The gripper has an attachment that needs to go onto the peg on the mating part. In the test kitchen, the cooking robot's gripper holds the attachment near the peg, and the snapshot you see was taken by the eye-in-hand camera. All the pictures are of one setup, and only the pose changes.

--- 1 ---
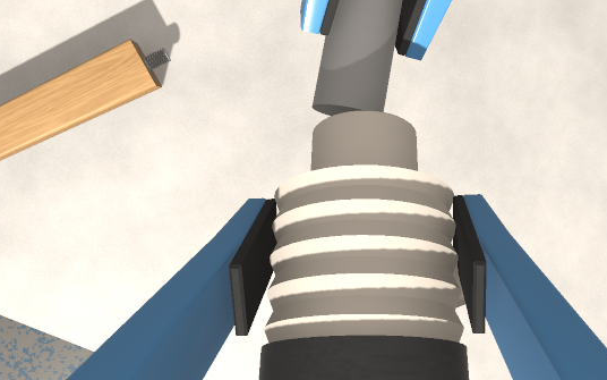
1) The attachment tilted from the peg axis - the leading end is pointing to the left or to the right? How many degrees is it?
left, 8 degrees

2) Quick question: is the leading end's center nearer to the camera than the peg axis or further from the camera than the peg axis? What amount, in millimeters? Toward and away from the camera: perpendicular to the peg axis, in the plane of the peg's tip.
further, 0.1 mm

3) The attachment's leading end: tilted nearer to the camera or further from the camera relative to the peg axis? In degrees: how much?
further, 19 degrees

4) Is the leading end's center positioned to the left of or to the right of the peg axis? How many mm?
right, 4.8 mm
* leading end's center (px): (364, 135)
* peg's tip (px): (347, 113)
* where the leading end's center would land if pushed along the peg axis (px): (367, 117)

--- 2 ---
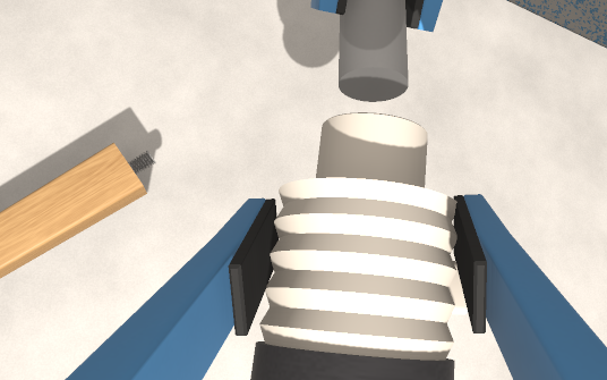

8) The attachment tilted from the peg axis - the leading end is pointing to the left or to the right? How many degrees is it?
right, 5 degrees

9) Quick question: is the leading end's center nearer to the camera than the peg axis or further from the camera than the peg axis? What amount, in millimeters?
nearer, 0.3 mm

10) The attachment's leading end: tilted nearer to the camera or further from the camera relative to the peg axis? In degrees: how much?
nearer, 6 degrees

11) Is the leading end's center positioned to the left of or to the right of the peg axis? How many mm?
right, 0.2 mm
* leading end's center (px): (374, 131)
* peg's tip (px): (373, 85)
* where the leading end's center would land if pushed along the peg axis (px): (374, 84)

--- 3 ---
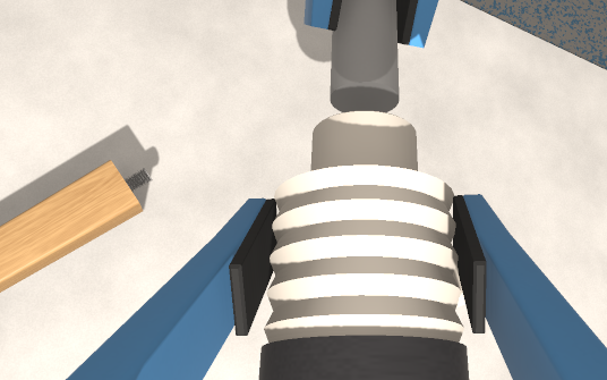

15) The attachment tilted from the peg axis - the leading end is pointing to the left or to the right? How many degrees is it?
0 degrees

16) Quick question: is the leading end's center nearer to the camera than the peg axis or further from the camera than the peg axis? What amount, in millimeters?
0.0 mm

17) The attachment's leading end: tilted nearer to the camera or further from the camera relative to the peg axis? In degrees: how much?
0 degrees

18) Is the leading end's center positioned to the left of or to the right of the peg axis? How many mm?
0.0 mm
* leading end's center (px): (364, 135)
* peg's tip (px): (364, 100)
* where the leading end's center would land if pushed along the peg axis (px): (364, 100)

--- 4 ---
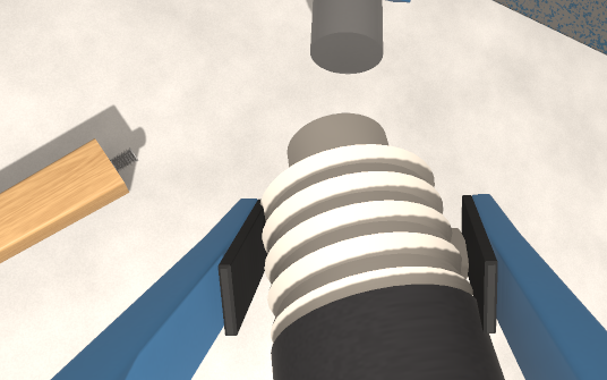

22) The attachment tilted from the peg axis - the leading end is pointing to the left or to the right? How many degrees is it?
left, 11 degrees

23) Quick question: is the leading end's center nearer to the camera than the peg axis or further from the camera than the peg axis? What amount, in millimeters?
further, 15.9 mm

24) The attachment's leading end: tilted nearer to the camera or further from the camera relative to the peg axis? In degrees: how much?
further, 15 degrees

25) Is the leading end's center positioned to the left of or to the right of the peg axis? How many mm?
left, 1.7 mm
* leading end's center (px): (337, 147)
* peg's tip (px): (346, 54)
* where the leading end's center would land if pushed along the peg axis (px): (338, 90)

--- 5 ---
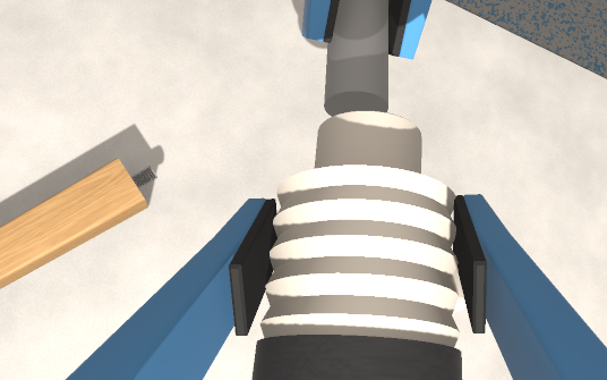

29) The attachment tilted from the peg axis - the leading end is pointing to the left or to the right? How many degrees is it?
right, 2 degrees

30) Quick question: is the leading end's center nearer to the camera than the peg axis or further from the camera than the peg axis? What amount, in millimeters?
nearer, 10.2 mm

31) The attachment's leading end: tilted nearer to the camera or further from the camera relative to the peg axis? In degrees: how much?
0 degrees

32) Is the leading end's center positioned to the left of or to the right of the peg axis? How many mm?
right, 3.4 mm
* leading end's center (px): (369, 134)
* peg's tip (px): (356, 107)
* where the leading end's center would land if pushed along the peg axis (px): (370, 87)

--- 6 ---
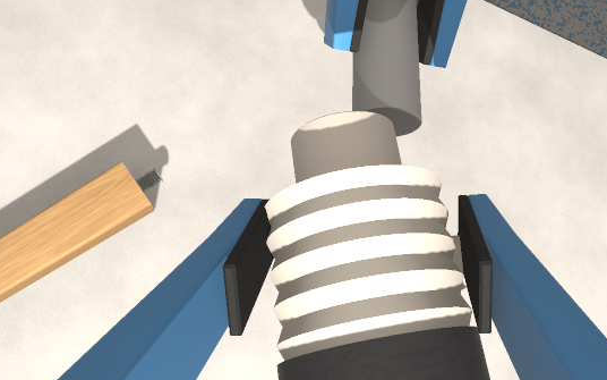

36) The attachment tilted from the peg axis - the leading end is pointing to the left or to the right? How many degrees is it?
left, 10 degrees

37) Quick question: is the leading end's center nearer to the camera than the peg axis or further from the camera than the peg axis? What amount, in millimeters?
nearer, 2.4 mm

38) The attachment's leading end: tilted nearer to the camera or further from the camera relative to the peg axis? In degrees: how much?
further, 1 degree

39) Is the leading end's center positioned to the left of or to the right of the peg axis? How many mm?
left, 10.4 mm
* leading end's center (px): (342, 135)
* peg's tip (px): (386, 123)
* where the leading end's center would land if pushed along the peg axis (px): (342, 118)

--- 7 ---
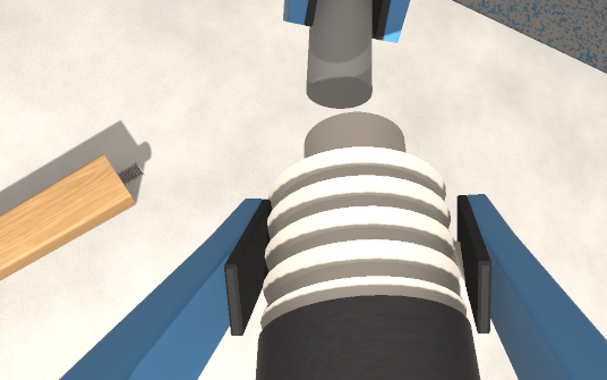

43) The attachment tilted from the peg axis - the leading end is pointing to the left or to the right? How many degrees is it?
left, 3 degrees

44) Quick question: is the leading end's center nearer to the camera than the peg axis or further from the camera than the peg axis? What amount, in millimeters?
nearer, 0.3 mm

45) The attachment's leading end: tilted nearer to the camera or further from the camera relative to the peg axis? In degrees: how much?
further, 13 degrees

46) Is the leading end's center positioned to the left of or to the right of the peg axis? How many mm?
right, 4.0 mm
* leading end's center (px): (354, 144)
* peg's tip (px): (339, 92)
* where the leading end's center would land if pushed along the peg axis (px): (355, 92)

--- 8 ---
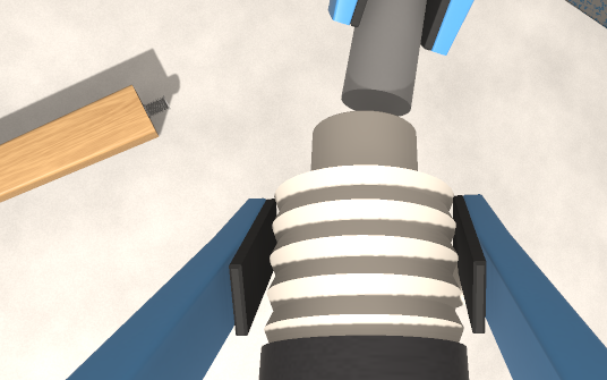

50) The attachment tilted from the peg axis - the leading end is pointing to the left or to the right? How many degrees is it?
left, 9 degrees

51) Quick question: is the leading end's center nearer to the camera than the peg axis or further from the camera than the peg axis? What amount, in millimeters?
further, 1.1 mm

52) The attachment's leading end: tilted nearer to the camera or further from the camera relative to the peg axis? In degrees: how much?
further, 8 degrees

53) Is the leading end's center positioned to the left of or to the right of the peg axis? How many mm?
left, 1.4 mm
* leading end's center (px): (364, 135)
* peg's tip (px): (375, 103)
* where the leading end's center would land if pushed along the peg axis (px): (369, 104)
